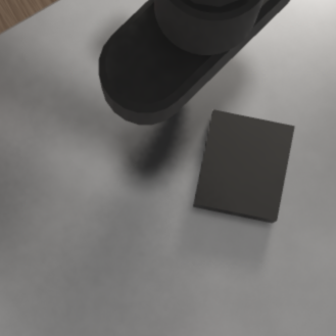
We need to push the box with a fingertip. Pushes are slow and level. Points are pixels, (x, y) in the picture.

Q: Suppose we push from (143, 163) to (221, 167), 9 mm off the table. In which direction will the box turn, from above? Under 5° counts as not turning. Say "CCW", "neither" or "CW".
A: neither

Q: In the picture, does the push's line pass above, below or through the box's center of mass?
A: Through it

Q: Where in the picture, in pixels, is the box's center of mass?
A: (243, 166)
